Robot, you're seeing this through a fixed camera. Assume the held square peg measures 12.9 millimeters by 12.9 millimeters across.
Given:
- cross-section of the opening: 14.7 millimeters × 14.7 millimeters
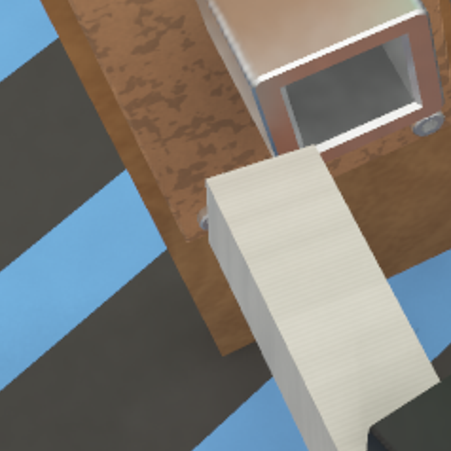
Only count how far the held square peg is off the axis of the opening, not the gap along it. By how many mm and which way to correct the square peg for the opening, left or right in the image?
14.7 mm right
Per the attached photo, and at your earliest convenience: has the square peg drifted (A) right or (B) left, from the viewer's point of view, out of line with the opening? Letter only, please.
B
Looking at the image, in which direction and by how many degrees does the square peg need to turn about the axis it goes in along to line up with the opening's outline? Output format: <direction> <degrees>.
counterclockwise 11
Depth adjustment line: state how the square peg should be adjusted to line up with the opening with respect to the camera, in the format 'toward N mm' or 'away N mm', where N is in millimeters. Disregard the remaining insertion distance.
away 1.2 mm
